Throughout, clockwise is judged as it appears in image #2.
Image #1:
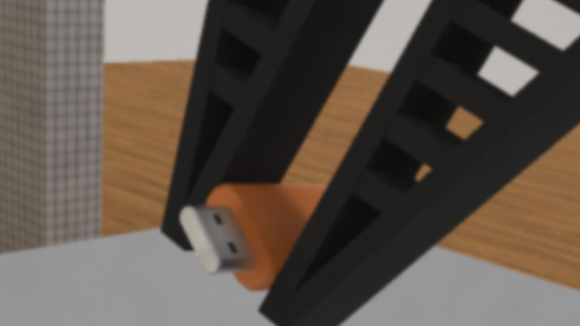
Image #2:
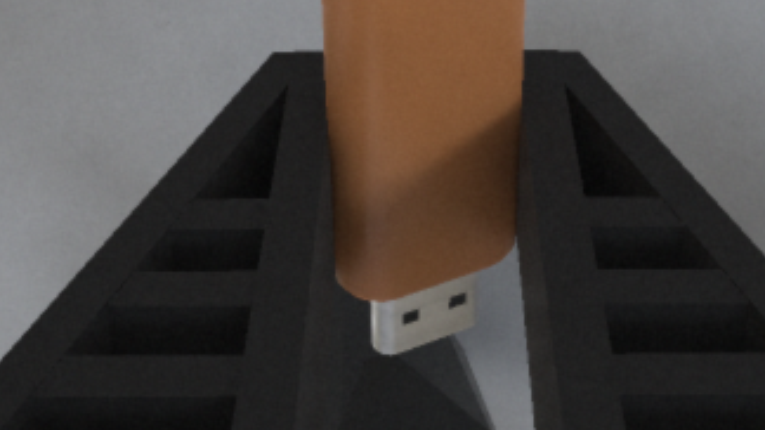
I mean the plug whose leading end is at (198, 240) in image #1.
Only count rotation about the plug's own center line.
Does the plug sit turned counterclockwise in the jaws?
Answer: yes

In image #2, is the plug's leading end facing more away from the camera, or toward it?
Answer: away

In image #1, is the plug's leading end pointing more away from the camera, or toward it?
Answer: toward

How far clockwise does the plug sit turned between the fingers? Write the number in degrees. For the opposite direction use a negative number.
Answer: -26
